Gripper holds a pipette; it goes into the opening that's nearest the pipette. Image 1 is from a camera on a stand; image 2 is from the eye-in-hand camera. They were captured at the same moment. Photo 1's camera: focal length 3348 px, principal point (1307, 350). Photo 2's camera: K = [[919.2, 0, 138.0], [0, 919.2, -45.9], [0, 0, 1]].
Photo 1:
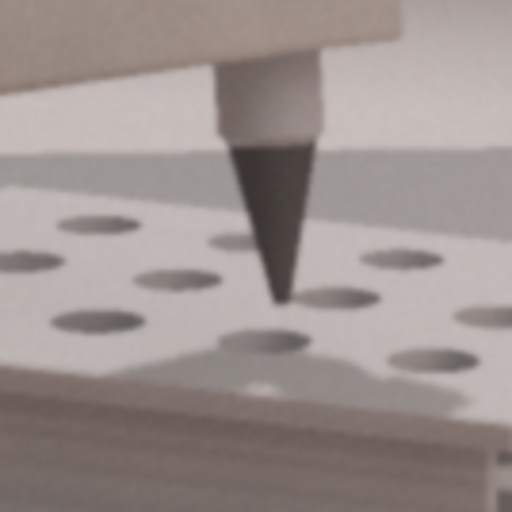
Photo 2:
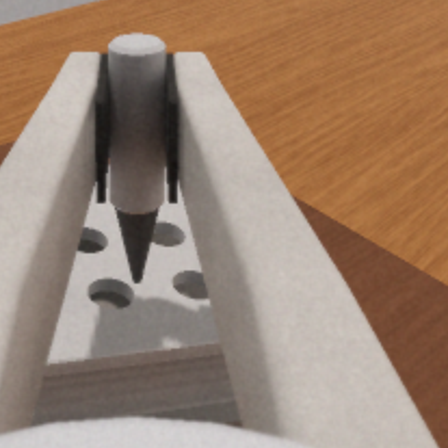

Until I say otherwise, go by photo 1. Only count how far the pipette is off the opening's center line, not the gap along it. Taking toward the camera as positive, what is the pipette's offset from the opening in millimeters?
5.3 mm
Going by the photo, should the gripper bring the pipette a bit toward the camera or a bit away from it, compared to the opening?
A bit away from the camera, 5.3 mm.
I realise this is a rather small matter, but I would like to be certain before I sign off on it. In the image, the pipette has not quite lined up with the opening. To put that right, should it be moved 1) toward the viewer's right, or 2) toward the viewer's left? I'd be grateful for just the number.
2
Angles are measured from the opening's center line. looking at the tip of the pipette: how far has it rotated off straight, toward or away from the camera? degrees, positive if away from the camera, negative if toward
-8°
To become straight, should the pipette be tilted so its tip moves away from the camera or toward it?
It should be tilted so its tip moves away from the camera.
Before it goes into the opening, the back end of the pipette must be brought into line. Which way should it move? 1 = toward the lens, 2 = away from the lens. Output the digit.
1
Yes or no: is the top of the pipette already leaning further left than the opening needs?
yes
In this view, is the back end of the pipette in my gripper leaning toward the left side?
Yes
